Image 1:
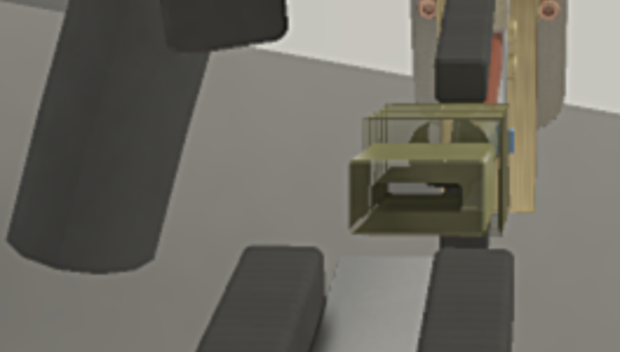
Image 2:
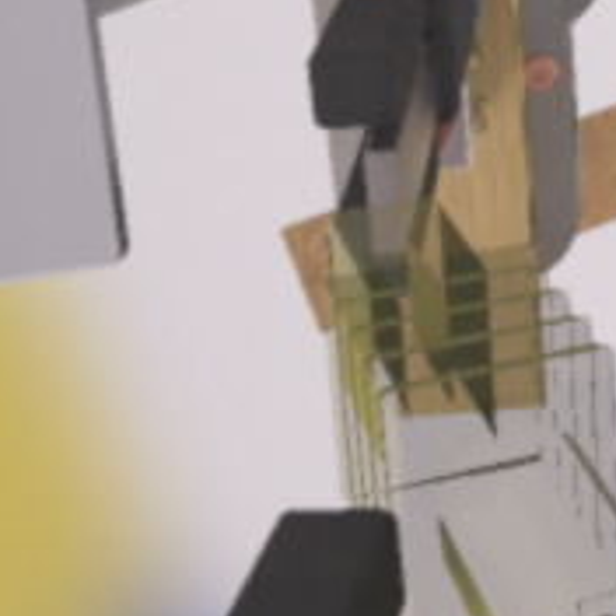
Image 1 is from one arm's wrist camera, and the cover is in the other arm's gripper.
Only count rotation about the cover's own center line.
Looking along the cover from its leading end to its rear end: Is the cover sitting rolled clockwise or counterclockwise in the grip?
counterclockwise

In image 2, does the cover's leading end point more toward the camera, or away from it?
away
